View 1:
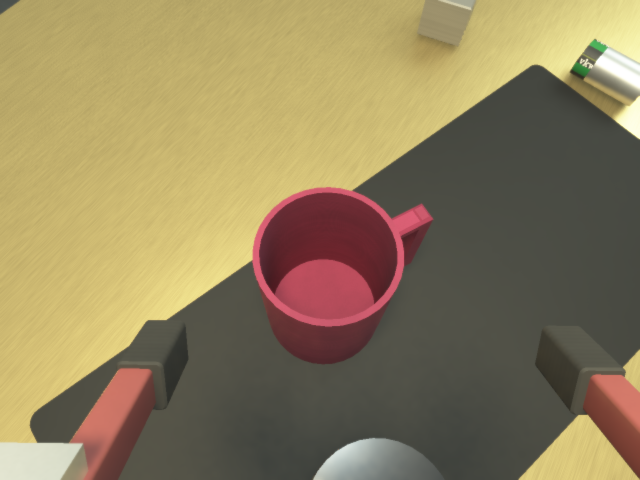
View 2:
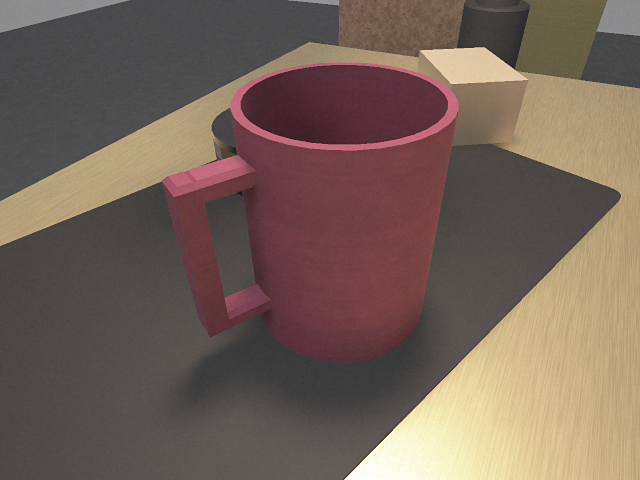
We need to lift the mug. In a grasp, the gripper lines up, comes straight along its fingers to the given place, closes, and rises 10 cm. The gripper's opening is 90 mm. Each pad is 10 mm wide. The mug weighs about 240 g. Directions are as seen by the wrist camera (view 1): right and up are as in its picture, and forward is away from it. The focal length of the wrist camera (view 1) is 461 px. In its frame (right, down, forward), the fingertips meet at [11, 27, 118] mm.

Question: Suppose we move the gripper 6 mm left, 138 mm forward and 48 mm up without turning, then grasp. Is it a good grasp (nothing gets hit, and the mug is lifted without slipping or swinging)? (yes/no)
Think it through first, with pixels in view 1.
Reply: Open fingertips: [248, 200] and [410, 203]
Their height above the table: 100 mm
Way in: clear.
The fingers overlap it by 5 mm from their tips.
They meet a corner or a slope.
That's too steep for friction to hold.
Answer: no

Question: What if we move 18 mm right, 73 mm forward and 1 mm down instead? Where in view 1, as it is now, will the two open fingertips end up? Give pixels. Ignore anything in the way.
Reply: [280, 305] and [496, 309]

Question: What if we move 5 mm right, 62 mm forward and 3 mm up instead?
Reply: [244, 297] and [475, 301]
